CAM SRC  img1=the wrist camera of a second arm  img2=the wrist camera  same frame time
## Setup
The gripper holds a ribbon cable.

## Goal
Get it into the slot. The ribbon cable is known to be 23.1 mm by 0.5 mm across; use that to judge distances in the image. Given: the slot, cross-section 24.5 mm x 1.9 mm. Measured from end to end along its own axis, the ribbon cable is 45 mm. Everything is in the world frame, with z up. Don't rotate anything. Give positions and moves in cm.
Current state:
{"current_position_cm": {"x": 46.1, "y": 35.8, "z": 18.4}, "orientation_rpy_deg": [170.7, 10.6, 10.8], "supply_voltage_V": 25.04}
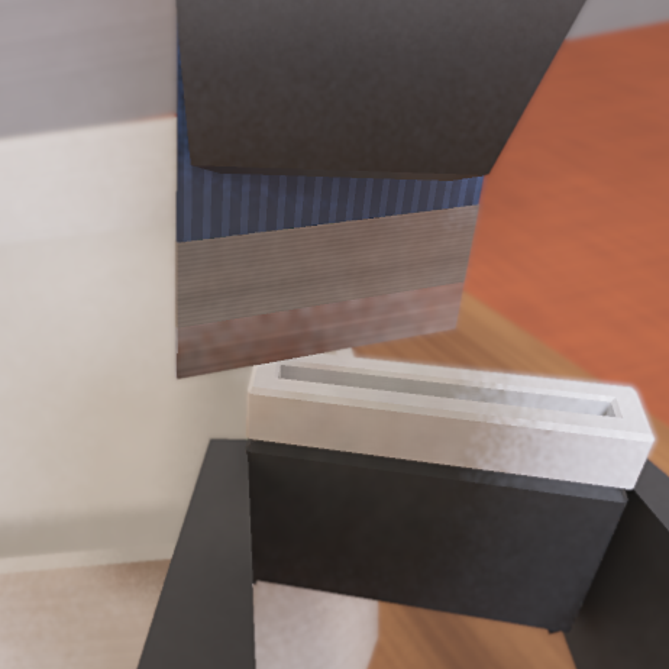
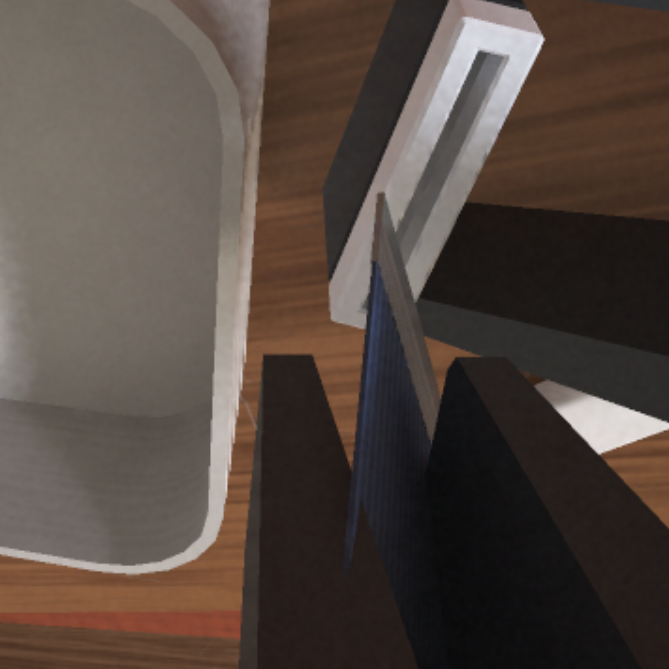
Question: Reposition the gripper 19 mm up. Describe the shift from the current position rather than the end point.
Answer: {"x": 0.0, "y": 0.0, "z": 1.9}
